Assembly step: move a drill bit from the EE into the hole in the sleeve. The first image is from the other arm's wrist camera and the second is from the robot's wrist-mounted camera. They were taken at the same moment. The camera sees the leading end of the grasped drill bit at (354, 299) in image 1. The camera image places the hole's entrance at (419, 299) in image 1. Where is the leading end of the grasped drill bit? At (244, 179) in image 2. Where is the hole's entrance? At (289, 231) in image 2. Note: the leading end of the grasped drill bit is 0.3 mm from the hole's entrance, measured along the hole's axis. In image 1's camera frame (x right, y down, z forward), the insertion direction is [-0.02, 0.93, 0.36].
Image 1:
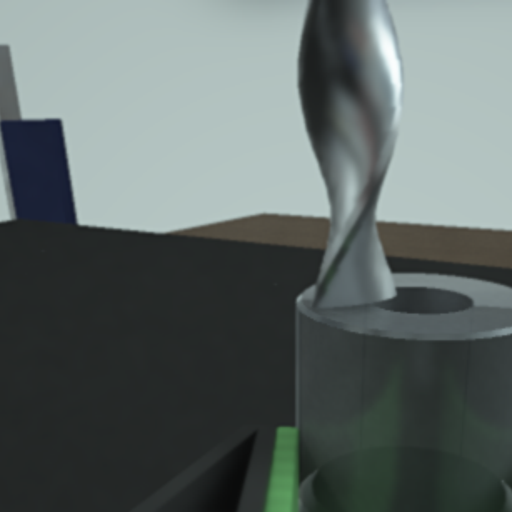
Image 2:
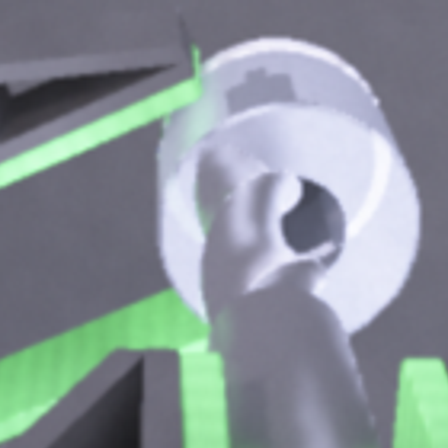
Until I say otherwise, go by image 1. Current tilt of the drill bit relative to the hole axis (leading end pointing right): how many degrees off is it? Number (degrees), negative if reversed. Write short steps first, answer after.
Leading end at (354, 299)
20 mm back along its center line: (350, 49)
If it were straight, that would be at (361, 49)
The difference has a component of 11.8 px left
At about 12.76 px/mm, that's 11.8 / 12.76 = 0.9 mm
Its back end leans asin(0.9 / 20) = 3° that way, so its leading end points right
So: +3
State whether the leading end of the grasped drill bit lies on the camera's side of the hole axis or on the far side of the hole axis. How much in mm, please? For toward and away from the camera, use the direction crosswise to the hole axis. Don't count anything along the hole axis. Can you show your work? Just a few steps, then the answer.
Image 1: leading end at (354, 299), hole at (419, 299)
Image 2: leading end at (244, 179), hole at (289, 231)
Let g be the gap along the axis, d the offset away from image 1's camera, and s the offset to the right in image 1
s ≈ -5.7 mm
In image 1 it looks -0.3 mm out along the axis: 0.97 g + 0.25 d + 0.01 s = -0.3
In image 2 it looks -2.7 mm across the axis (right is positive): 0.99 d + 0.13 s = -2.7
Solving: g = 0.3 mm, d = -2.0 mm
So: camera's side, 2.0 mm
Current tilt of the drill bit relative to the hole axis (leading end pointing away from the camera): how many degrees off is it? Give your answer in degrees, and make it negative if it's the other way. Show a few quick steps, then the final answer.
If it were straight, the drill bit would be seen about 76° from end-on
It's seen about 77° from end-on
Its back end leans 77 - 76 = 1° away from the camera, so its leading end points towards the camera
So: -1
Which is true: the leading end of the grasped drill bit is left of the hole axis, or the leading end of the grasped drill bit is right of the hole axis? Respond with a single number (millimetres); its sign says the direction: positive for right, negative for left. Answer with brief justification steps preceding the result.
Leading end at (354, 299), hole at (419, 299)
Gap along the axis ≈ 0.3 mm
Pushed straight in, it lands at (354, 302)
Its miss has a component of 64.6 px left
Scale that way ≈ 11.42 px/mm
Offset = 64.6 / 11.42 = 5.7 mm
So: -5.7
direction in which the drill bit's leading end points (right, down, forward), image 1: [0.02, 0.94, 0.34]
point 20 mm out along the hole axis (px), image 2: (308, 326)
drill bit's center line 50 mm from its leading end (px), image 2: (290, 427)
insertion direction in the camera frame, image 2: [0.00, -0.39, 0.92]
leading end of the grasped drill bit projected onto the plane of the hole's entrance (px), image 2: (244, 178)
